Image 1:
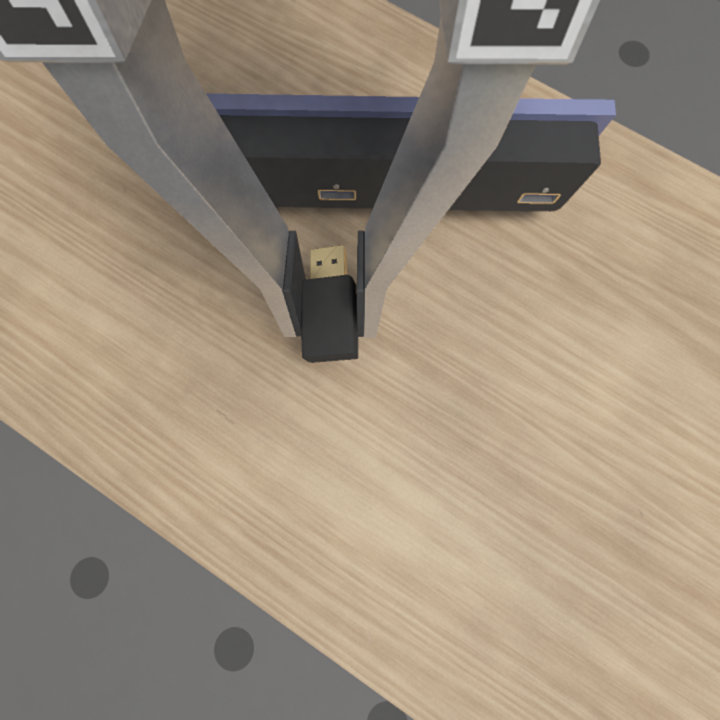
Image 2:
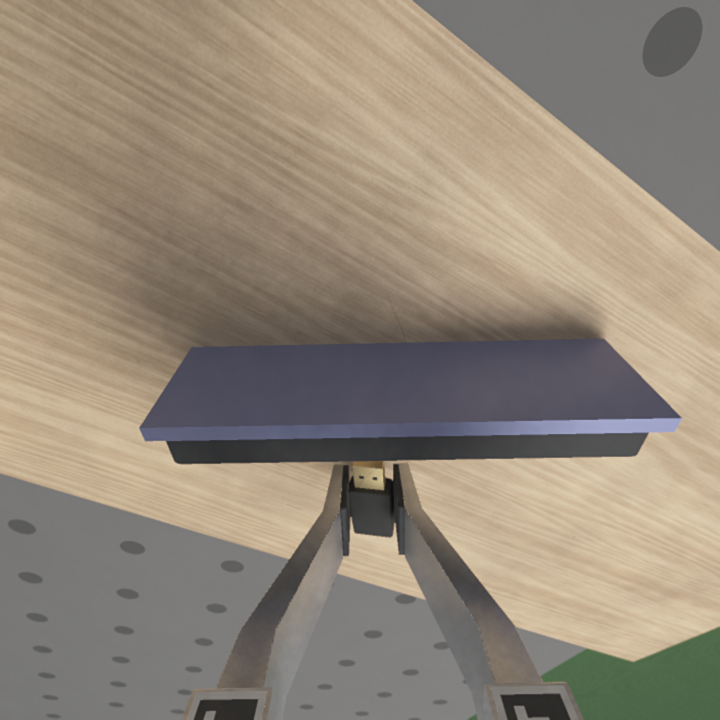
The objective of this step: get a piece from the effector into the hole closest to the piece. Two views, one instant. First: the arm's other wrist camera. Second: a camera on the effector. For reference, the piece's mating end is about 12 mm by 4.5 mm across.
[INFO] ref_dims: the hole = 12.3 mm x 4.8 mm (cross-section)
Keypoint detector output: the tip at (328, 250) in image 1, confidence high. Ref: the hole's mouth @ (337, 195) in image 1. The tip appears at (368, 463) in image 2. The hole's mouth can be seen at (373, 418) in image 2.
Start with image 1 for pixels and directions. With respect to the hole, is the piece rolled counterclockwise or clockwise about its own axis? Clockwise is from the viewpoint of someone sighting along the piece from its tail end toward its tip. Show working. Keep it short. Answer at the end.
Across its tip, its midline runs from (311, 252) to (345, 247)
Matched to the hole, that would run from (310, 250) to (345, 249)
So it's rolled about 11° counterclockwise
Answer: Counterclockwise
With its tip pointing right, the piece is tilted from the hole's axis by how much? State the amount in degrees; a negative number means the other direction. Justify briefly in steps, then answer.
Tip at (328, 250)
30 mm back along its center line: (330, 333)
If it were straight, that would be at (325, 334)
The difference has a component of 4.9 px right
At about 3.04 px/mm, that's 4.9 / 3.04 = 1.6 mm
Its tail end leans asin(1.6 / 30) = 3° that way, so its tip points left
Answer: -3
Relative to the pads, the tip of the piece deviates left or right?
Left
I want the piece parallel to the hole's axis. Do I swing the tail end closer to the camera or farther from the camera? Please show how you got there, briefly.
If it were straight, the piece would be seen about 65° from end-on
It's seen about 61° from end-on
Its tail end leans 65 - 61 = 4° closer to the camera, so its tip points farther from the camera
Answer: Farther
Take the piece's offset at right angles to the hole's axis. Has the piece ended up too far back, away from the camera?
No
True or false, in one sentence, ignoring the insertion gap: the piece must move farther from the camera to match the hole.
True, it must move farther from the camera.
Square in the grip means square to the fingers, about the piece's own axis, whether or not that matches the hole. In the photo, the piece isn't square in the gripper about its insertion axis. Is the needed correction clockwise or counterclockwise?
Clockwise
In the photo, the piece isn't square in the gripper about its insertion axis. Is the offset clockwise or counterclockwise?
Counterclockwise
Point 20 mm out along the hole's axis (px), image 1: (335, 247)
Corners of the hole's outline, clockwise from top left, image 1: (319, 190), (354, 191), (354, 199), (320, 198)
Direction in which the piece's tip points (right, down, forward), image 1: [-0.04, -0.97, 0.23]
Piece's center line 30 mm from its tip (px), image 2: (373, 513)
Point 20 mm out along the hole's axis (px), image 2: (374, 457)
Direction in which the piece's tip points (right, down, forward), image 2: [-0.08, -0.85, -0.51]
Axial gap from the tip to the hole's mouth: 21.8 mm
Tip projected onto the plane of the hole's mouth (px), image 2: (367, 421)
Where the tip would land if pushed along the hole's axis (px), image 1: (330, 192)
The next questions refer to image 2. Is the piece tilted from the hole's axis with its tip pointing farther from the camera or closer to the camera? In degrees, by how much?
Farther, 3°
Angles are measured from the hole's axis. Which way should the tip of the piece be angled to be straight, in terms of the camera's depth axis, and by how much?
Toward the camera, 3°
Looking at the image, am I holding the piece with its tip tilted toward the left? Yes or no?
Yes
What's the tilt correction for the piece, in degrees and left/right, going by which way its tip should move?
3° right
